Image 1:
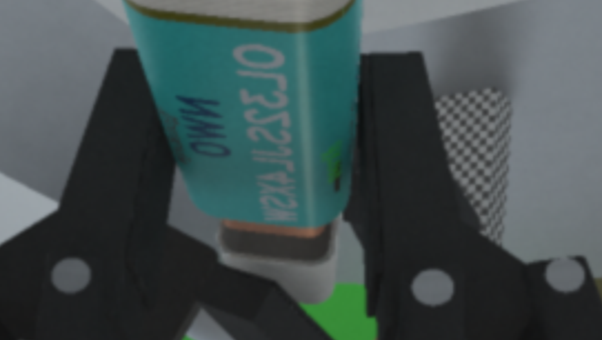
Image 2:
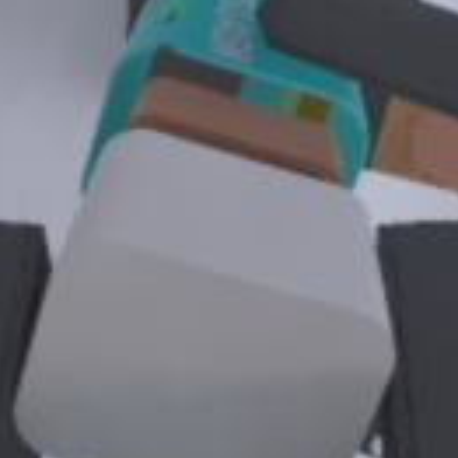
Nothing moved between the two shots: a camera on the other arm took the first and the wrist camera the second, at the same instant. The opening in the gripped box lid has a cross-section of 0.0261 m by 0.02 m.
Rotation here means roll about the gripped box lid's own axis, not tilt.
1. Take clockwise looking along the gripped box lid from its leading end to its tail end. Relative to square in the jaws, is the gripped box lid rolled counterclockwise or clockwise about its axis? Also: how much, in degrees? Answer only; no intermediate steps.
18° counterclockwise

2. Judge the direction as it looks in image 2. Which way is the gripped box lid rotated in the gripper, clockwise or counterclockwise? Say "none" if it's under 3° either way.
clockwise
